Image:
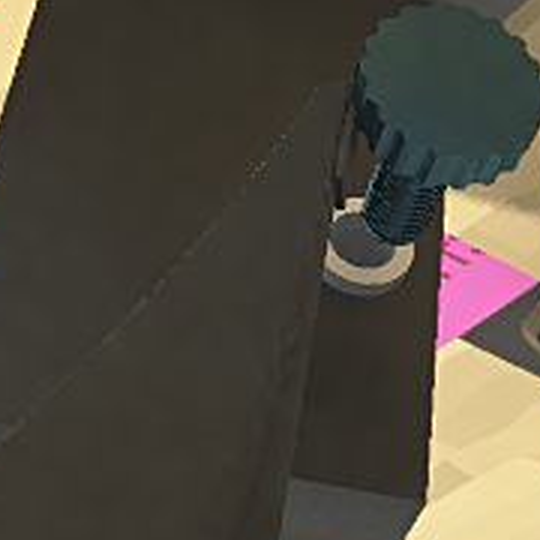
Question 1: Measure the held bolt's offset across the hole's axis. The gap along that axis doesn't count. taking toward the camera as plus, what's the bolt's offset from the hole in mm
+2.8 mm

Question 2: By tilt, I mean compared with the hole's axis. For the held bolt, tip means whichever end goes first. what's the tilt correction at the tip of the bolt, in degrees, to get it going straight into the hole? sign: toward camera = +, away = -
+6°

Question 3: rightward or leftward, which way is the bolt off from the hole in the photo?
rightward

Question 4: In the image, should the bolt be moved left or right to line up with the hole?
Left

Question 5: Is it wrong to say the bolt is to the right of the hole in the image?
No
